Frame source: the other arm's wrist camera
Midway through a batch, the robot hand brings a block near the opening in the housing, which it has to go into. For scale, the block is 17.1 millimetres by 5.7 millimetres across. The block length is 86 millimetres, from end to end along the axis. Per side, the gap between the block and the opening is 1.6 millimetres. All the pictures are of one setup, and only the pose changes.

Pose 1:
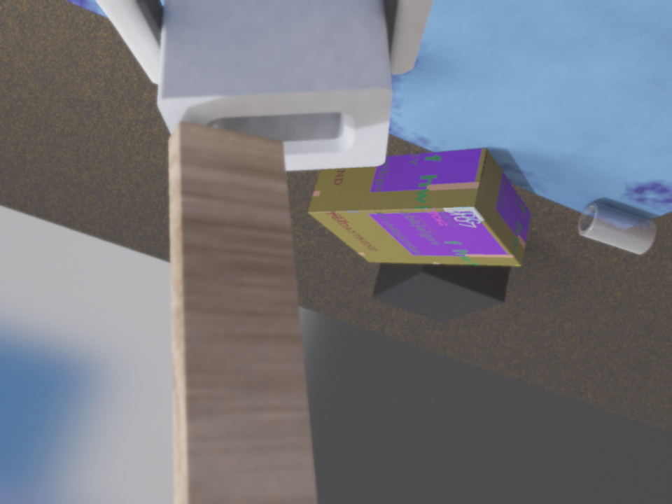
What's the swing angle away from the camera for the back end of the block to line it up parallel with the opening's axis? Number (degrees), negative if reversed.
+1.4

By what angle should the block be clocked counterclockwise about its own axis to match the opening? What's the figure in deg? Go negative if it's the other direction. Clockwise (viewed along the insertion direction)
+30.4

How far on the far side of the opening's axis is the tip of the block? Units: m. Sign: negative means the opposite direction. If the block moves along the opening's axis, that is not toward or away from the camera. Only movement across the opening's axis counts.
-0.0011

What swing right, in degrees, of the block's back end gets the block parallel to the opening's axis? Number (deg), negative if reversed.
-3.5

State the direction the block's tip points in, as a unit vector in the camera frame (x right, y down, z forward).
[-0.11, -0.92, 0.38]

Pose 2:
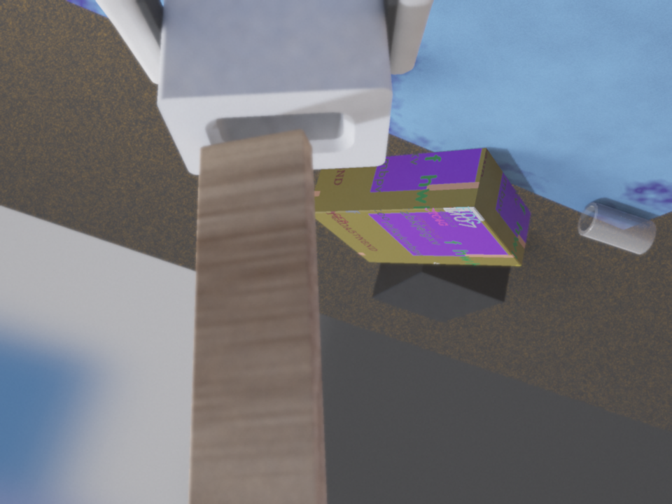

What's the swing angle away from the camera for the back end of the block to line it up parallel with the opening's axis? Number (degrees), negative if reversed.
0.0

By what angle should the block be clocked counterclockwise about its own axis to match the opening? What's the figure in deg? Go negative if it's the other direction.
-12.8

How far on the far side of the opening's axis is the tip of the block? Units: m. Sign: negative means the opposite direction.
0.0000

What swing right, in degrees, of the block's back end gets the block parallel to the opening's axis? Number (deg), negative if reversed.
0.0

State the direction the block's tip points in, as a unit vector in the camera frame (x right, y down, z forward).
[-0.05, -0.93, 0.36]

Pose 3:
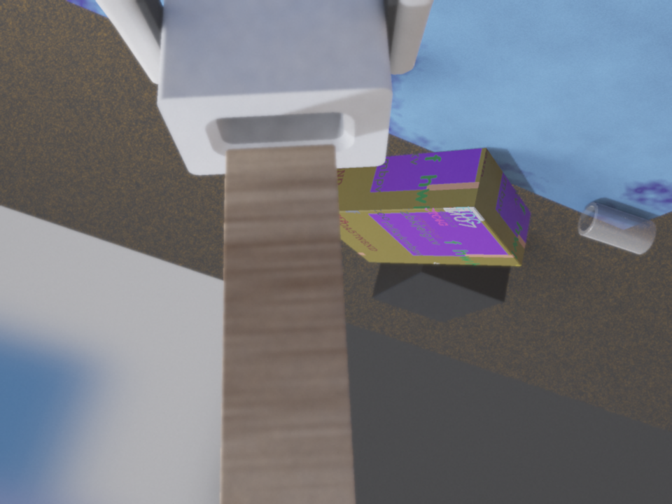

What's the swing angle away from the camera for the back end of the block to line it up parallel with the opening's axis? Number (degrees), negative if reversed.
0.0

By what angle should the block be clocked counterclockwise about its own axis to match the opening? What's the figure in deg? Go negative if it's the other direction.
0.0

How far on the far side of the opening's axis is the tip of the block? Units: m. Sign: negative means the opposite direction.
0.0000

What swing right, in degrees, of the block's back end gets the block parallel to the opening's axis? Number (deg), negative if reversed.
0.0

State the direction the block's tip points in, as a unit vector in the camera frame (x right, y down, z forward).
[-0.05, -0.93, 0.36]
